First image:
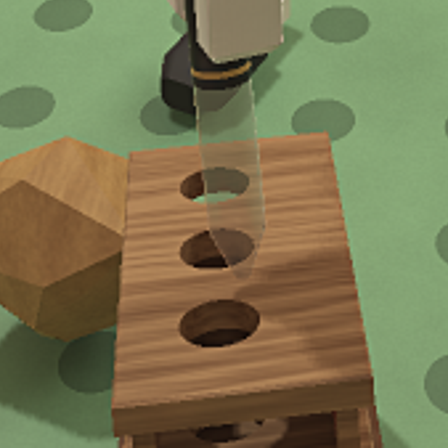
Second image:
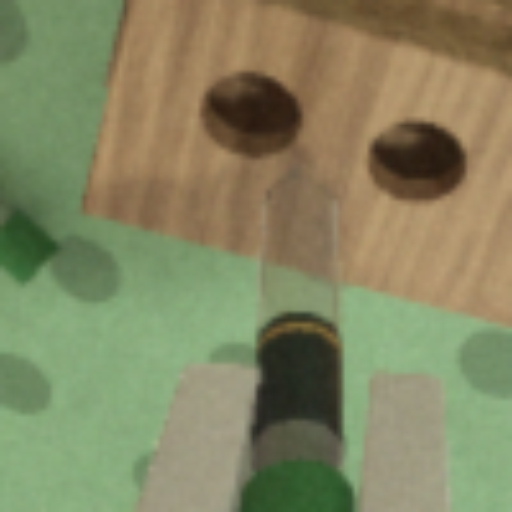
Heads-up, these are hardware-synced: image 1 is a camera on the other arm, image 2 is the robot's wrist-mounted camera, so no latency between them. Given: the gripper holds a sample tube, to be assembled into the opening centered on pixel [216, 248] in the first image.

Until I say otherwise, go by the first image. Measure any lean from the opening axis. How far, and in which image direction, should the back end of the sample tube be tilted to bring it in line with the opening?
2° to the right
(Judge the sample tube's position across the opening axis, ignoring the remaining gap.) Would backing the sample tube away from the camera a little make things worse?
No
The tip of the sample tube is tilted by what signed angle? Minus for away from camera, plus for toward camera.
+5°
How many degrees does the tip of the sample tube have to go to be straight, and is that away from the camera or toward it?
5°, away from the camera
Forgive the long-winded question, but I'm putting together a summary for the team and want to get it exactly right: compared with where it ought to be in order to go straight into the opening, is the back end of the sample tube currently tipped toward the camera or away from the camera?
Away
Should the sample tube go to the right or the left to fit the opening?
It should go to the left.
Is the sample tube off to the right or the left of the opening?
It's off to the right.
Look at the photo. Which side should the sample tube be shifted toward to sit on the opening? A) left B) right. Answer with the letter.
A
